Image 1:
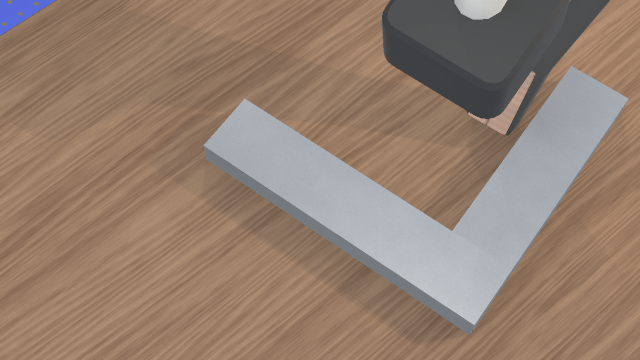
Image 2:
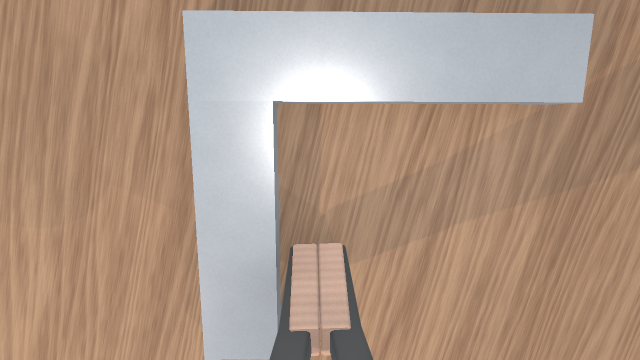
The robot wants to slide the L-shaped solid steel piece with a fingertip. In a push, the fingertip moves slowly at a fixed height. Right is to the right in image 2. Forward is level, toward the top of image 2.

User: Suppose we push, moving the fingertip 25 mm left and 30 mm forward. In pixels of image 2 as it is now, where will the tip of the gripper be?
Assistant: (246, 177)

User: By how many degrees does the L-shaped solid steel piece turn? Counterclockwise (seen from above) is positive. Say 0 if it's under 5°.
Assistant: -18
